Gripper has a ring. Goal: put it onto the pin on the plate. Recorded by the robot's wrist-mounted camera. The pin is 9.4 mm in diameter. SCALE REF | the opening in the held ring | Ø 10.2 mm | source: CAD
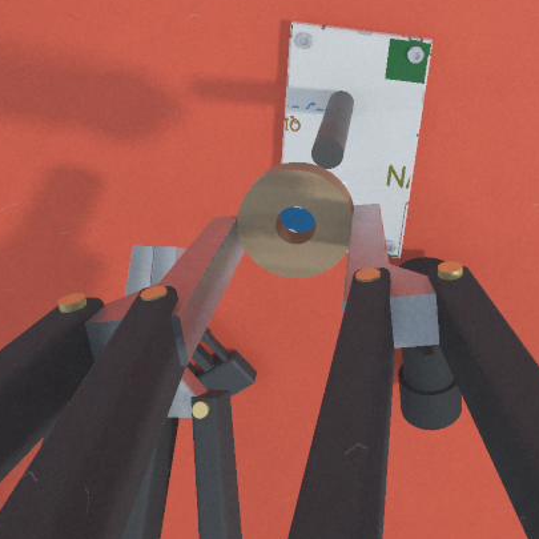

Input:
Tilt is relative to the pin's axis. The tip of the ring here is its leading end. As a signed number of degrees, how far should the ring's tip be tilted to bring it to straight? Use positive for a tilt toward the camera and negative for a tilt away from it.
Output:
+5°
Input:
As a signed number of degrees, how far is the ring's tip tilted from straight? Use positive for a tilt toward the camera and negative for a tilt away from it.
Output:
-5°
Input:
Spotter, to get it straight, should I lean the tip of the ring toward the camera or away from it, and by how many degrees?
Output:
Toward the camera, 5°
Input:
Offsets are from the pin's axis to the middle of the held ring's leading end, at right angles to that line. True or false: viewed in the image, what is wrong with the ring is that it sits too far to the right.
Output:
False
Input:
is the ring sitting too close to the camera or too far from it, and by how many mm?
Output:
too far from the camera, 9.8 mm
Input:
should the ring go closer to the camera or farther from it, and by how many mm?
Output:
closer to the camera, 9.8 mm
